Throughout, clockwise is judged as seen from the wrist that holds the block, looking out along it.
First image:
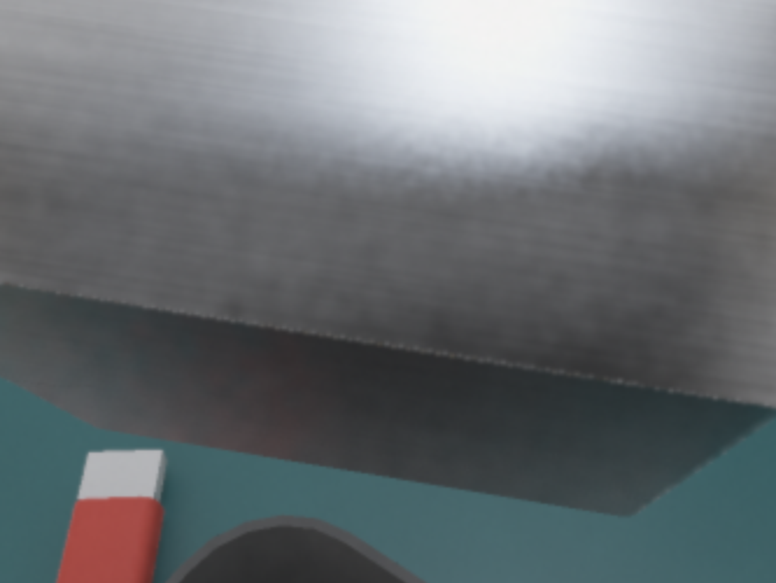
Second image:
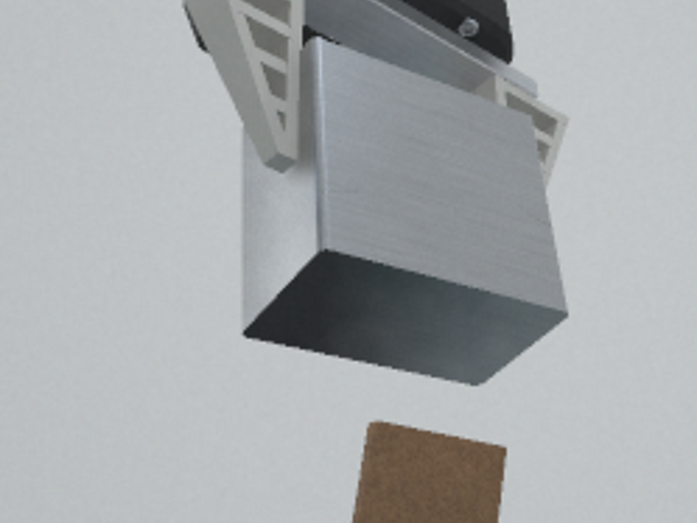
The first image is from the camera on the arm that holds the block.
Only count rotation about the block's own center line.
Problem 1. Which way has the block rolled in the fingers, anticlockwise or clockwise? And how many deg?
clockwise, 10°

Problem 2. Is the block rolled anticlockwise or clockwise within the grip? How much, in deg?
clockwise, 10°

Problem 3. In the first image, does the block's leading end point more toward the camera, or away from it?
away
